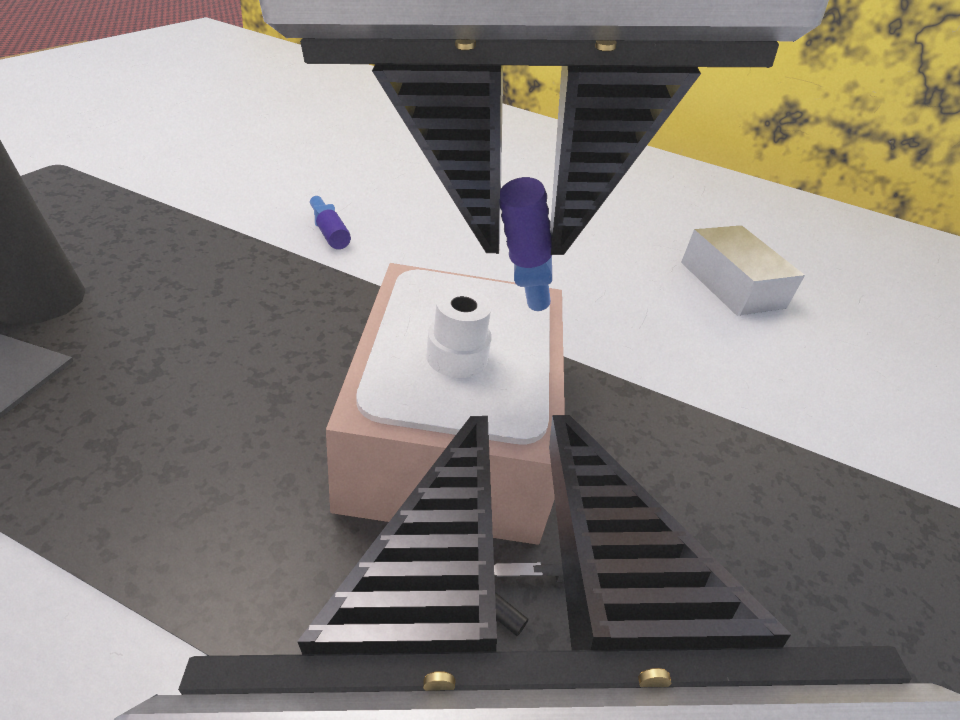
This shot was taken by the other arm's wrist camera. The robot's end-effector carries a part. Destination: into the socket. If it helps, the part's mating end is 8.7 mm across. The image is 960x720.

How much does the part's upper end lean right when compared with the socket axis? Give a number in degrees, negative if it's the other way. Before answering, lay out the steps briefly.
Tip at [539, 302]
50 mm back along its center line: [522, 195]
If it were straight, that would be at [568, 174]
The difference has a component of 43.1 px left
At about 3.24 px/mm, that's 43.1 / 3.24 = 13.3 mm
Its upper end leans asin(13.3 / 50) = 15° that way, so its tip points right
Answer: -15
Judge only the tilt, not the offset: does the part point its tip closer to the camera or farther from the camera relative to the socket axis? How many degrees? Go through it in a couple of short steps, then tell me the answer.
If it were straight, the part would be seen about 56° from end-on
It's seen about 41° from end-on
Its upper end leans 56 - 41 = 15° closer to the camera, so its tip points farther from the camera
Answer: farther, 15°
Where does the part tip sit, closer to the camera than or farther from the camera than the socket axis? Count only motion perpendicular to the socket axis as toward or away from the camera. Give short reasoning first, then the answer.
Tip at [539, 302], socket at [464, 304]
Gap along the axis ≈ 3.9 mm
Pushed straight in, it lands at [537, 311]
Its miss has a component of 6.2 px farther from the camera
Scale that way ≈ 1.57 px/mm
Offset = 6.2 / 1.57 = 3.9 mm
Answer: farther
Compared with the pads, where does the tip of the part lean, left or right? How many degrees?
right, 9°
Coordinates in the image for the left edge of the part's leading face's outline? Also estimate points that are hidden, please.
[527, 302]
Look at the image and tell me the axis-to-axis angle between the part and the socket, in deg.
22°
